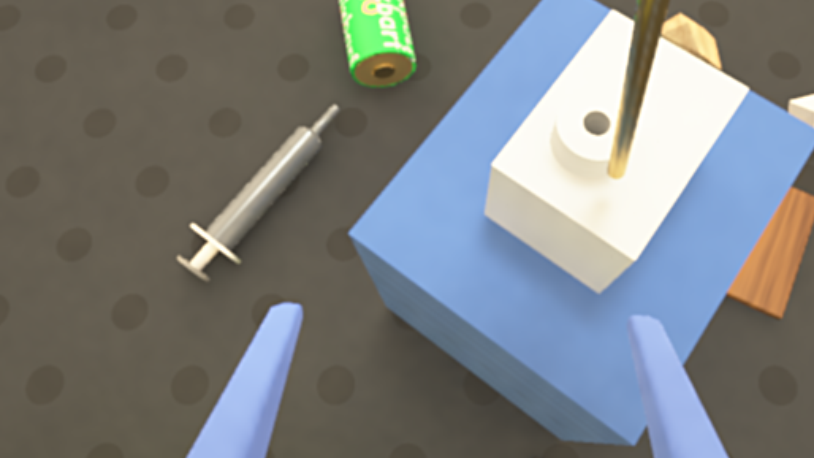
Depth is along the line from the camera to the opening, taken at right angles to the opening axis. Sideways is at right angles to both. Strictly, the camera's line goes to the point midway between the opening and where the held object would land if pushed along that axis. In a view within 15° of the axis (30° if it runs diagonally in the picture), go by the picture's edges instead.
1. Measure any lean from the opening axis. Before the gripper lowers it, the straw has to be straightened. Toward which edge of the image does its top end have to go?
Right
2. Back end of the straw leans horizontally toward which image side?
Left
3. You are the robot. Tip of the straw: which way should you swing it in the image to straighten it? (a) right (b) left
b
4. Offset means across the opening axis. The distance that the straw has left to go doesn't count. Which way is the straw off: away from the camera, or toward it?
toward
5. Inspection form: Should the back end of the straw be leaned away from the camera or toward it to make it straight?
The back end should be leaned 5° away from the camera.
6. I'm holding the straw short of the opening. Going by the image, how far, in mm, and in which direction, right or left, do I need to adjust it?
8.9 mm, left
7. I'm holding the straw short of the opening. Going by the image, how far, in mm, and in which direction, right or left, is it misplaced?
8.9 mm, right
